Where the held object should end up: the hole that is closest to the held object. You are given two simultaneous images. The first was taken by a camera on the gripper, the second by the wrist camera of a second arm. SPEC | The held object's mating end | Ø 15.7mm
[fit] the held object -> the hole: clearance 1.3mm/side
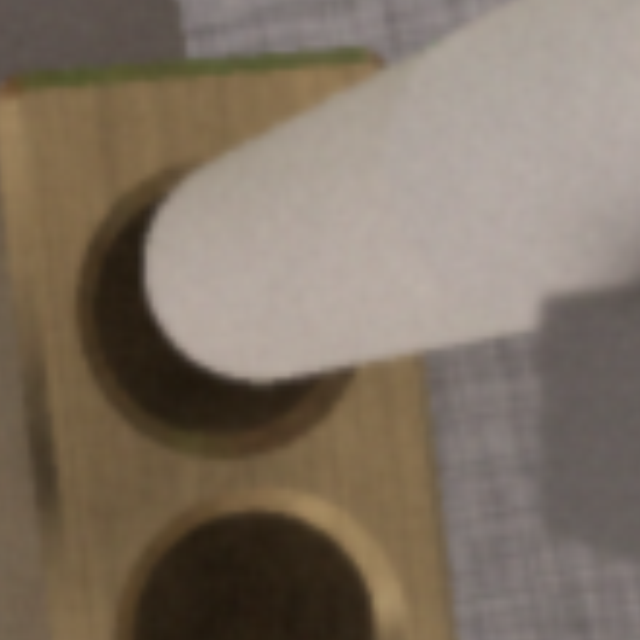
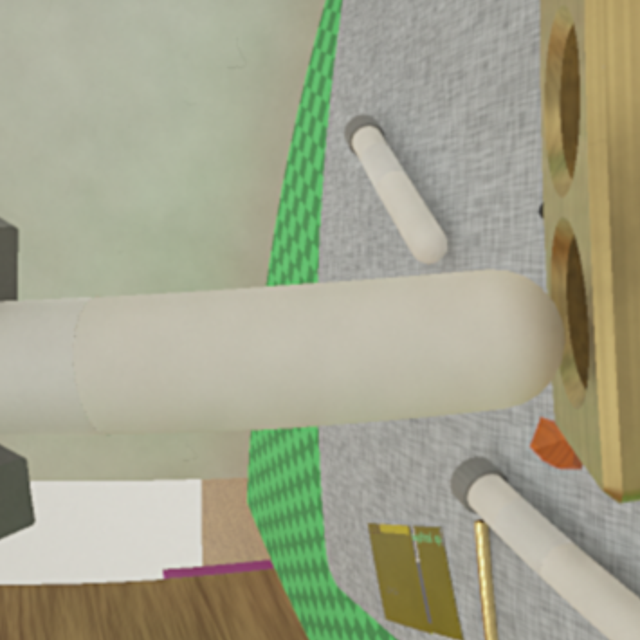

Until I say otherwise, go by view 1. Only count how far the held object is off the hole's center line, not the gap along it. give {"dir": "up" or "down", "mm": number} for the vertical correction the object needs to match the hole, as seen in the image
{"dir": "down", "mm": 2.2}

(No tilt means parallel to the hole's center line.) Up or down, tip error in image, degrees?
Down 2.2°
